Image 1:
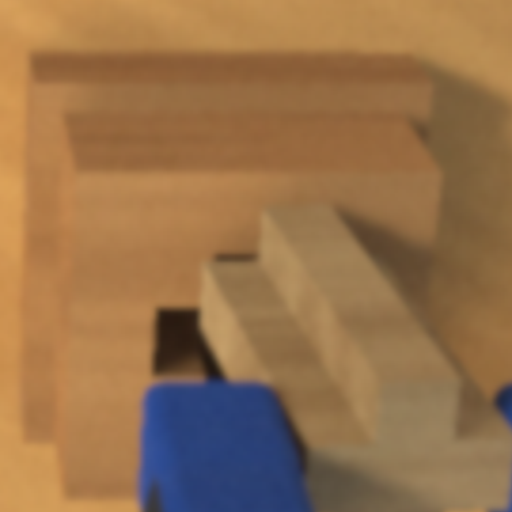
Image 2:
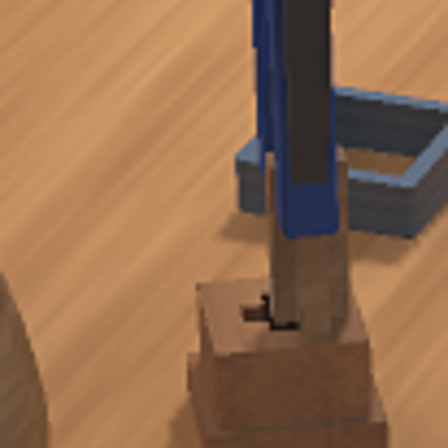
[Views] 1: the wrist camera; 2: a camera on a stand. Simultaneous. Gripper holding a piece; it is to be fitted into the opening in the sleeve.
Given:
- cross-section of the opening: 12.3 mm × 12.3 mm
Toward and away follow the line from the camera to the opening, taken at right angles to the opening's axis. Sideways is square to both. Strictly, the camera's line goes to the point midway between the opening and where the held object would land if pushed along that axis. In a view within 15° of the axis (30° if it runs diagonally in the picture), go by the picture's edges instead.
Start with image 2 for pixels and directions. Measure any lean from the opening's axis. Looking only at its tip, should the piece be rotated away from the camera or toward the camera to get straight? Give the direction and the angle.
Toward the camera, 5°
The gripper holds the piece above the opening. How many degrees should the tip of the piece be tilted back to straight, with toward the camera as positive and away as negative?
+5°
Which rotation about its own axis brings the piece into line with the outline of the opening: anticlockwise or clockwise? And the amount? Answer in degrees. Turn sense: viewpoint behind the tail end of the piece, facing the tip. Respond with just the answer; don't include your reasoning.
0°
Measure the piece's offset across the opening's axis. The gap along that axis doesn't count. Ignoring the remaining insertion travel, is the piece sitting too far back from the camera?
No.
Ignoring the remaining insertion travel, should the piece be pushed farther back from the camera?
Yes.
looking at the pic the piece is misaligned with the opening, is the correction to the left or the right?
to the left
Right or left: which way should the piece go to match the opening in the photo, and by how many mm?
Left, 4.2 mm
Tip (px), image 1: [289, 290]
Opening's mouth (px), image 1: [246, 342]
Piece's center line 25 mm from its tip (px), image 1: [397, 459]
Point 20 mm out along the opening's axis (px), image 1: [294, 477]
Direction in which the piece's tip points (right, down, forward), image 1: [-0.10, -0.46, 0.88]
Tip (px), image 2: [310, 312]
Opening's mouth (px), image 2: [282, 311]
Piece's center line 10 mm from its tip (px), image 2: [308, 256]
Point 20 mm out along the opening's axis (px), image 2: [277, 193]
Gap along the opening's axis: 0.6 mm
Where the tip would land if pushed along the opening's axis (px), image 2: [310, 316]
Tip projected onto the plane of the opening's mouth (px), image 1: [288, 287]
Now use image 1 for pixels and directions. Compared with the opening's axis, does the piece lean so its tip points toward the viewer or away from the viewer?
Toward
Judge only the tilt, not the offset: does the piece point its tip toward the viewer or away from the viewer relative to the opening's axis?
Toward
